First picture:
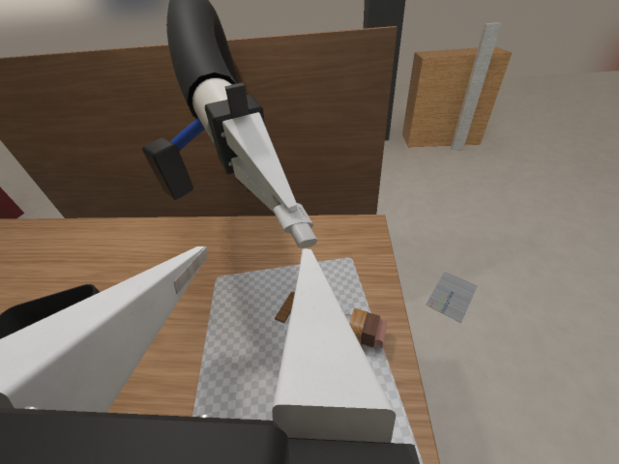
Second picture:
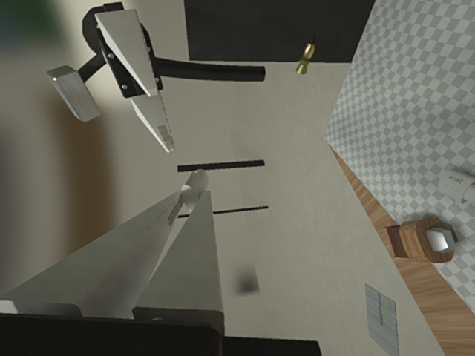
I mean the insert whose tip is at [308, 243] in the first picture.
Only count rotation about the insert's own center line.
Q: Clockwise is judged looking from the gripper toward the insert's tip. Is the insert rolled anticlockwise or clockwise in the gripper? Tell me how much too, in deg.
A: 18° anticlockwise
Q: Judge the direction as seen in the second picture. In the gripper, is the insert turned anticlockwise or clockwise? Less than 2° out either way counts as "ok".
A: Anticlockwise
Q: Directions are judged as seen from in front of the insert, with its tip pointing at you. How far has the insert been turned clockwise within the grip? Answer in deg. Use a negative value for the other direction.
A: +18
